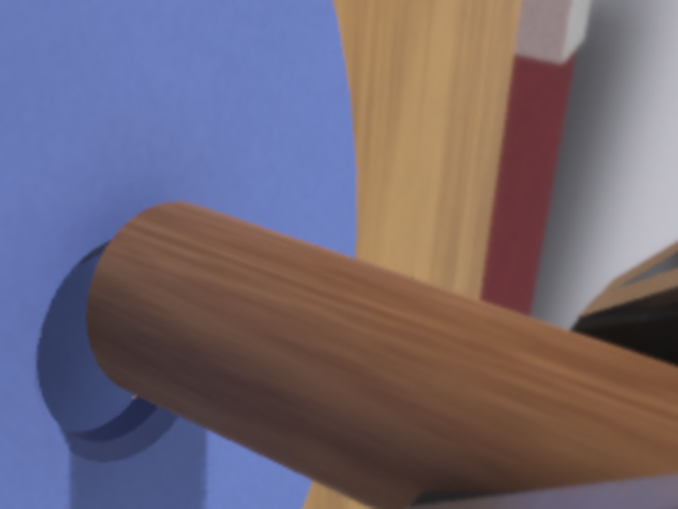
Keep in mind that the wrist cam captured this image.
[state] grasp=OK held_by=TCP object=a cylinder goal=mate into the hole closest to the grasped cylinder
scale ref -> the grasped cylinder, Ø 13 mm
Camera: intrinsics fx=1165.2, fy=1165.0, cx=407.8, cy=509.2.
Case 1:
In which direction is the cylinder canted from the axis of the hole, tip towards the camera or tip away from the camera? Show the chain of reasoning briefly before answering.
If it were straight, the cylinder would be seen about 48° from end-on
It's seen about 44° from end-on
Its rear end leans 48 - 44 = 4° towards the camera, so its tip points away from the camera
Answer: Away
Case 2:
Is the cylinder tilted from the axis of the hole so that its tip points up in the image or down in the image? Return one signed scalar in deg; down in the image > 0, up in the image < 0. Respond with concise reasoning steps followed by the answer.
Tip at [167, 300]
30 mm back along its center line: [551, 457]
If it were straight, that would be at [578, 424]
The difference has a component of 40.1 px down in the image
At about 19.03 px/mm, that's 40.1 / 19.03 = 2.1 mm
Its rear end leans asin(2.1 / 30) = 4° that way, so its tip points up in the image
Answer: -4
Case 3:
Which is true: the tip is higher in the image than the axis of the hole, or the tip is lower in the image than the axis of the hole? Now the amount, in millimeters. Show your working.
Tip at [167, 300], hole at [127, 351]
Gap along the axis ≈ 2.1 mm
Pushed straight in, it lands at [144, 293]
Its miss has a component of 60.0 px up in the image
Scale that way ≈ 15.1 px/mm
Offset = 60.0 / 15.1 = 4.0 mm
Answer: Higher, 4.0 mm
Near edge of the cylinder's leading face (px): [93, 274]
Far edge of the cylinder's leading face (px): [231, 323]
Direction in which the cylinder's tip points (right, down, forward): [-0.77, -0.37, 0.52]
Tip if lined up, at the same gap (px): [150, 359]
